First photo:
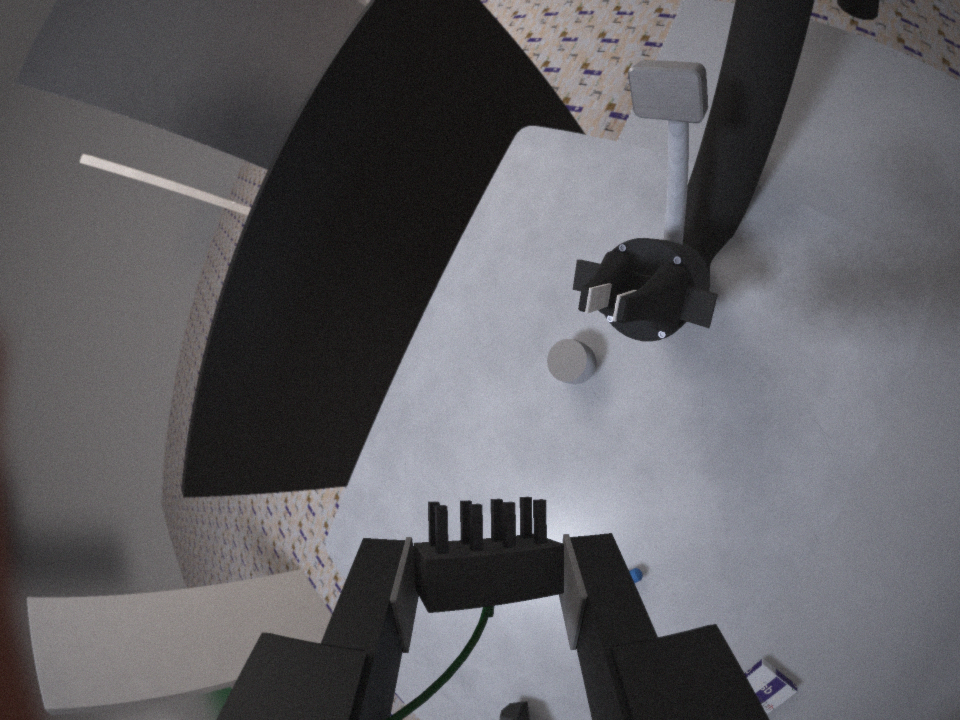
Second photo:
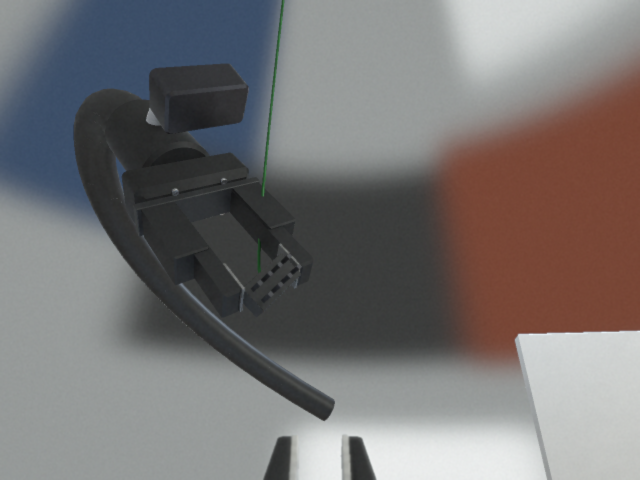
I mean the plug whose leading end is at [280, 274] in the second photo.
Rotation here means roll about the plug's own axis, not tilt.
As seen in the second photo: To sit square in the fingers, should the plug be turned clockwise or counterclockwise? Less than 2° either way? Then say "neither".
clockwise
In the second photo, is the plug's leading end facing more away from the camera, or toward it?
toward
